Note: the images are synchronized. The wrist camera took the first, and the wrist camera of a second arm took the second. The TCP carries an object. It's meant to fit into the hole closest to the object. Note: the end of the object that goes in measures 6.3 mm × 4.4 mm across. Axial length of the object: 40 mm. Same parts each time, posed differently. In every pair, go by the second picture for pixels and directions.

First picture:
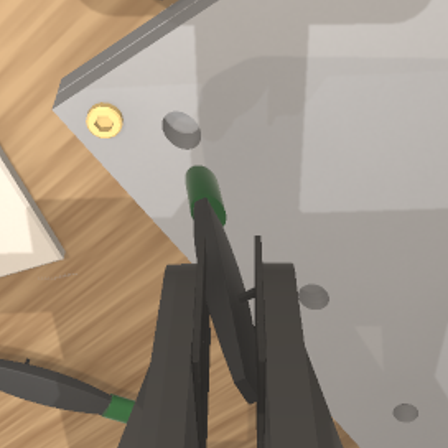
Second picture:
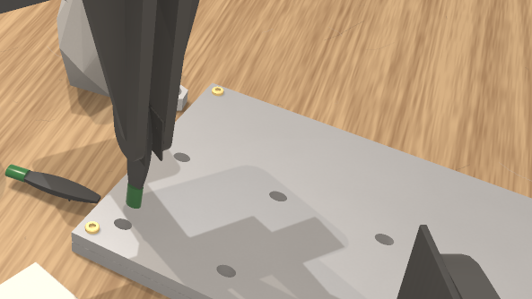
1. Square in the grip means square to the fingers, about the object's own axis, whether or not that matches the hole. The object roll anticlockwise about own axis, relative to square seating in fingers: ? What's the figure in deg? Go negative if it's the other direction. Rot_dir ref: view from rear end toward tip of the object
24

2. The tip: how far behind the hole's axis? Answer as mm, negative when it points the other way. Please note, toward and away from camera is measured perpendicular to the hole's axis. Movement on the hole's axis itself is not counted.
-1
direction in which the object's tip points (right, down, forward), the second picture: [-0.09, 0.76, 0.64]

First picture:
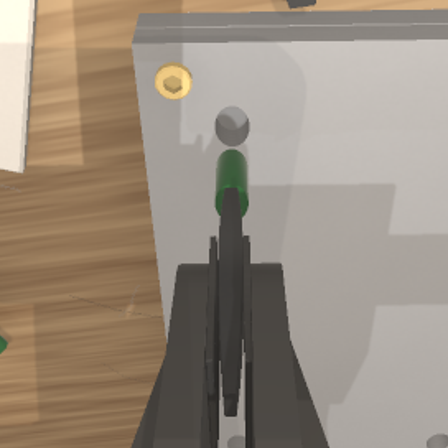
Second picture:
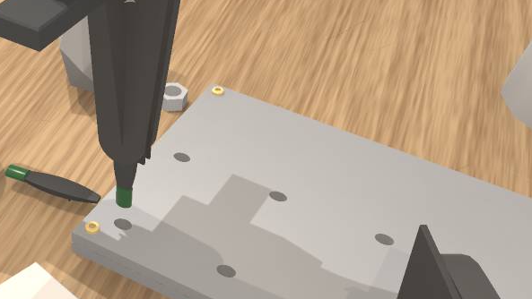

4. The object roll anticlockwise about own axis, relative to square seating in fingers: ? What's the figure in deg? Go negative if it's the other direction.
0

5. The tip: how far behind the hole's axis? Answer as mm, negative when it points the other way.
0
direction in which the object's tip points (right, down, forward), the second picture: [-0.04, 0.70, 0.72]
